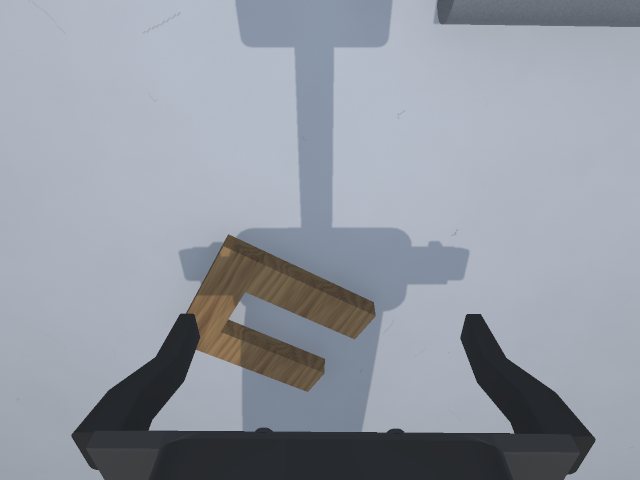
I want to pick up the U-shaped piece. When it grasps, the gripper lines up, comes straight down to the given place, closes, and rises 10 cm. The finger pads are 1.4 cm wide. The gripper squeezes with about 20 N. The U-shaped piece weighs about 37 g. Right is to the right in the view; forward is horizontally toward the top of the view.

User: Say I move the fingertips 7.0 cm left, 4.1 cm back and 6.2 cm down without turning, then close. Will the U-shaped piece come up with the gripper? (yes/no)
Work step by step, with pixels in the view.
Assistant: Open fingertips: (120, 299) and (299, 300)
Their height above the table: 0.6 cm
Way in: a finger hits the U-shaped piece at (308, 297).
Answer: no

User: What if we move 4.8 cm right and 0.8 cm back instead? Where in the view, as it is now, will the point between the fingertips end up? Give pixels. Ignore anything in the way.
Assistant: (444, 343)

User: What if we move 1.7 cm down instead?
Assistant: (329, 299)

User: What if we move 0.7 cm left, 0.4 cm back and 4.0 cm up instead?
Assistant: (306, 425)
